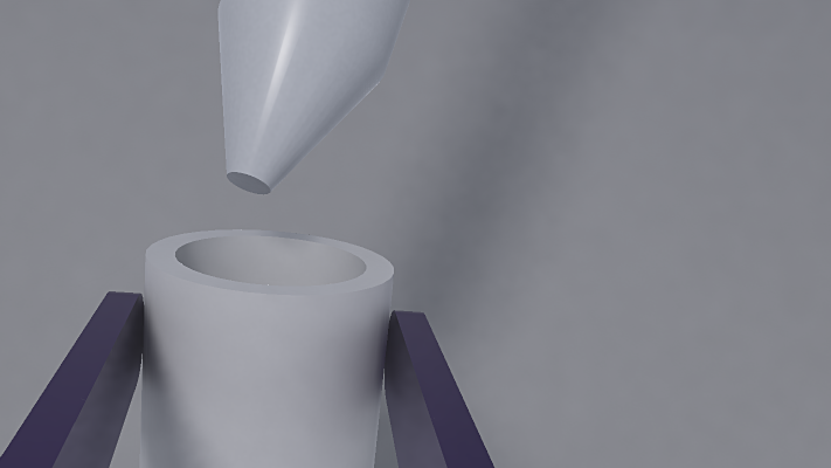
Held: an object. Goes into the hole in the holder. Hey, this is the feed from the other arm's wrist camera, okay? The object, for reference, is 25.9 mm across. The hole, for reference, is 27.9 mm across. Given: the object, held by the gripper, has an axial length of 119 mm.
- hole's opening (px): (271, 258)
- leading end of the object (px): (248, 183)
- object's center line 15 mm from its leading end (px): (283, 92)
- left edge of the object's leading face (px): (226, 175)
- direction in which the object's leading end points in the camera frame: [-0.30, 0.92, -0.27]
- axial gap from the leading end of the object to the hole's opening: 11.2 mm
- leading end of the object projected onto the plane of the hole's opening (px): (244, 260)
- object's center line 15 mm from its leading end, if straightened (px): (254, 74)
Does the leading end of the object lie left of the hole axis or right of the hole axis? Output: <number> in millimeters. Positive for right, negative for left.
-4.0
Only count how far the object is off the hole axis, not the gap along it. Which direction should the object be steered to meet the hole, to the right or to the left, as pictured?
It should be steered to the right.
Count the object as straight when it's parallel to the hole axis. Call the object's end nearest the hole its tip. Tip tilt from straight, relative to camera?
32° toward the camera.
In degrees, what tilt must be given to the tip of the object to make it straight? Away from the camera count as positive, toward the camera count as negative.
+32°
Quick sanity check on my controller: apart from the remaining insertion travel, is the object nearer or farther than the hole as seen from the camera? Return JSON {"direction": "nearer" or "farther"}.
{"direction": "nearer"}
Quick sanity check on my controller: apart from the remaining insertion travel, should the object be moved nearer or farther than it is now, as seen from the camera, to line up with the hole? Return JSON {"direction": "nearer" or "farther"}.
{"direction": "farther"}
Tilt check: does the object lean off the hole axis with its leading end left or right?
left
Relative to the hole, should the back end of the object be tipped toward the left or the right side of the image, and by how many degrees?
Toward the left side, 16 degrees
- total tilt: 35°
